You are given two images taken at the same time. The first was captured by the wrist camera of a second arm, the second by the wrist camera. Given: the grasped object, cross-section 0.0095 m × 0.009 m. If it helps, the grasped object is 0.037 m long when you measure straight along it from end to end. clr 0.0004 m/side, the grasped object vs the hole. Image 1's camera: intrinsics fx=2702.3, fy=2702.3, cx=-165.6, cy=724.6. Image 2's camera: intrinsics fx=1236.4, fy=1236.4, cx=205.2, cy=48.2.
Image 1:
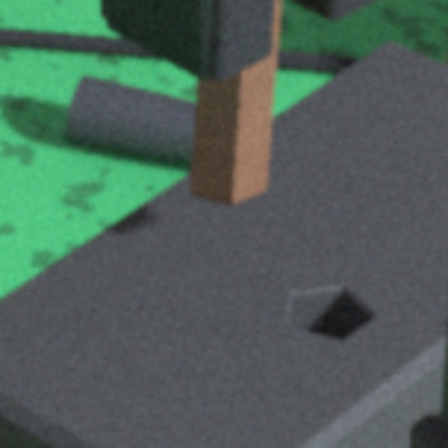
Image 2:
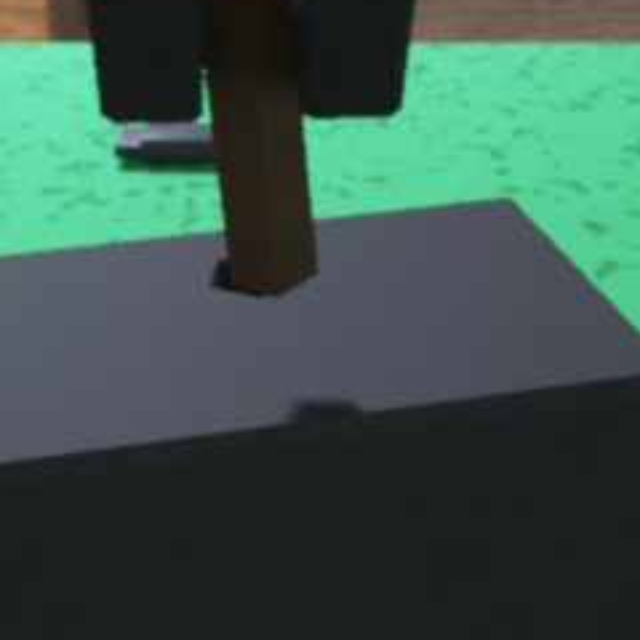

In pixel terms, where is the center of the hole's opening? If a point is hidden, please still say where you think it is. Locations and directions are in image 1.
(328, 311)

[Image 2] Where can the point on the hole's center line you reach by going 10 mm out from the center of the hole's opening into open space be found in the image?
(249, 201)

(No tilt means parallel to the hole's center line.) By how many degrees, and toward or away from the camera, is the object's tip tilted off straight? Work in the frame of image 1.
7 degrees, toward the camera.

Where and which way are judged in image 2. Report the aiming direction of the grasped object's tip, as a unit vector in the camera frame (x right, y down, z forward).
[0.12, 0.91, 0.41]

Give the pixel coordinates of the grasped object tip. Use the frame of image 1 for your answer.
(225, 190)

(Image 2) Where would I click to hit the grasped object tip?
(273, 275)

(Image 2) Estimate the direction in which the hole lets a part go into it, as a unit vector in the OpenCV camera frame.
[0.04, 0.95, 0.31]

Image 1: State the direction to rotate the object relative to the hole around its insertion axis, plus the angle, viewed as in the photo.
counterclockwise, 7°

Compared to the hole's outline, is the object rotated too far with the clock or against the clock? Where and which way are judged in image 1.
with

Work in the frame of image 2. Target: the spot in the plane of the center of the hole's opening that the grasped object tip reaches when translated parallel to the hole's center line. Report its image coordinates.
(276, 349)

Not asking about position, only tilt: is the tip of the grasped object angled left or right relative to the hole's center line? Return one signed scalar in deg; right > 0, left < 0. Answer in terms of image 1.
+2

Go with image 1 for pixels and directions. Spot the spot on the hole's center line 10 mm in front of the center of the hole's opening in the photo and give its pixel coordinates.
(337, 244)

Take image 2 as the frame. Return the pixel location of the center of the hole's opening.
(251, 274)

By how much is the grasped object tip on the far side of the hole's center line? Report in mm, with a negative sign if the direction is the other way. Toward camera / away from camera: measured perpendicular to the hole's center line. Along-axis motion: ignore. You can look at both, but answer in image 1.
+10.4

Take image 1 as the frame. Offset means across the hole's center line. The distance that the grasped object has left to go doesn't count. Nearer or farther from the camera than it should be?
farther

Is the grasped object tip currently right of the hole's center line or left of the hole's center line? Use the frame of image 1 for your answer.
left

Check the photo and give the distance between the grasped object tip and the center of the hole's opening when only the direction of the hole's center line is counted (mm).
9.2 mm

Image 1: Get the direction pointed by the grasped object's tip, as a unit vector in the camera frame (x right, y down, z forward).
[0.02, 0.79, 0.62]

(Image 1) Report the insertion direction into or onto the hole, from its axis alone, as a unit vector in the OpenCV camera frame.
[0.02, 0.70, 0.71]

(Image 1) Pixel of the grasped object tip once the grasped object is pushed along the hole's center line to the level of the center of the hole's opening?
(219, 251)

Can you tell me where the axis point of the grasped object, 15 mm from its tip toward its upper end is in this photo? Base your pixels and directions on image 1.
(233, 77)

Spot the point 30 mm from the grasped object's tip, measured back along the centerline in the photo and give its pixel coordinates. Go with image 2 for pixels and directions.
(245, 24)

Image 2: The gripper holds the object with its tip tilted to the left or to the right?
The tip is tilted to the right.

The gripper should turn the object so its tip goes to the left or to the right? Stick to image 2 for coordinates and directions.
So the tip goes to the left.
